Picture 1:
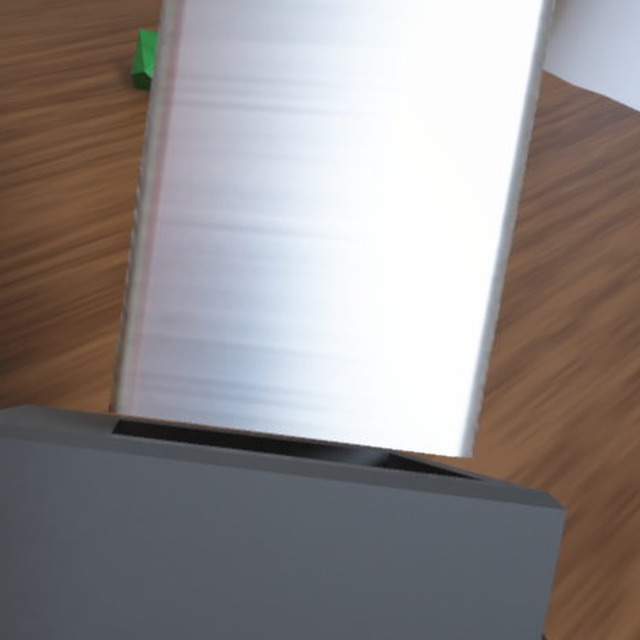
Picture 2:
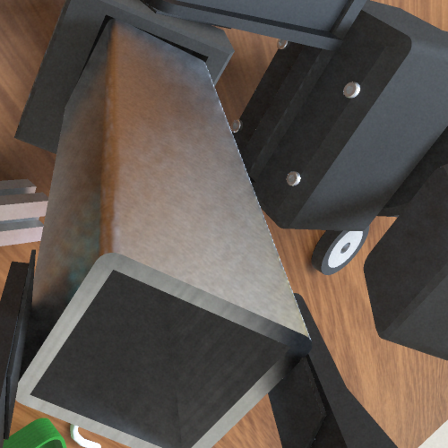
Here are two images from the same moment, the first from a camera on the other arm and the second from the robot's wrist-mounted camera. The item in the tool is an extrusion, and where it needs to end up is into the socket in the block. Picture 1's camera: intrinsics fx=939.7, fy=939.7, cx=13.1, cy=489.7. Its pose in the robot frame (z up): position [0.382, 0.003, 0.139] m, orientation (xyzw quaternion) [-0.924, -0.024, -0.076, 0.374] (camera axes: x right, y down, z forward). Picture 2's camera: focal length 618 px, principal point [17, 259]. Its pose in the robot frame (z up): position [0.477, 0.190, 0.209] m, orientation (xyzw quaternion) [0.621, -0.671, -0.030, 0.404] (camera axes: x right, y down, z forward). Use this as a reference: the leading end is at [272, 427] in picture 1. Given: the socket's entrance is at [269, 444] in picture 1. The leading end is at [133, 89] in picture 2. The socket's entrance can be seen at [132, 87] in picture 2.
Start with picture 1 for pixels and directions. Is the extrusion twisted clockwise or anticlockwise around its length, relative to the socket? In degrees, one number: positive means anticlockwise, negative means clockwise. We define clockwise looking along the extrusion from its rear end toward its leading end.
-4

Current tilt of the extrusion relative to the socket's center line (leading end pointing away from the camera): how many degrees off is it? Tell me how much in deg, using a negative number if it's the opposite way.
0

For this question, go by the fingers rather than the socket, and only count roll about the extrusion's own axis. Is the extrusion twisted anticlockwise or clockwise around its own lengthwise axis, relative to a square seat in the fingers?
Clockwise
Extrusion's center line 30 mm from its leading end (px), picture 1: [321, 110]
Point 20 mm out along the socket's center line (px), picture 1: [301, 237]
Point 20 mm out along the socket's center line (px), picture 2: [134, 113]
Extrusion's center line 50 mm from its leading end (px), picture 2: [138, 168]
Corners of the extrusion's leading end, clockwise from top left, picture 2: [111, 15], [209, 64], [152, 154], [62, 112]
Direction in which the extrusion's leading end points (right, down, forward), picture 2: [0.13, -0.57, 0.81]
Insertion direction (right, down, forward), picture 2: [0.13, -0.57, 0.81]
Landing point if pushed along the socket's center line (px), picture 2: [133, 87]
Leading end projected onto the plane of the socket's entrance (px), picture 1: [270, 444]
